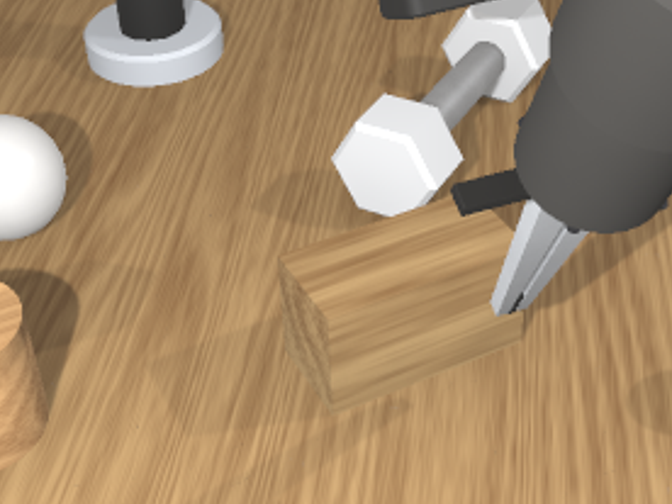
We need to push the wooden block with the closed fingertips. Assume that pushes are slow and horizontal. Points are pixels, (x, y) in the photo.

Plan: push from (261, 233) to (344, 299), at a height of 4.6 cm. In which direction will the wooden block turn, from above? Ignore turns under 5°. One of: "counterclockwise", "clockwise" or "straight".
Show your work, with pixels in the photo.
In the photo, it goes mostly right.
The center of mass is at (403, 300). Projected to the push's height, it's at (403, 271).
The push's line passes below the center of mass.
Pushing right, below the center of mass, turns it counterclockwise.
Answer: counterclockwise
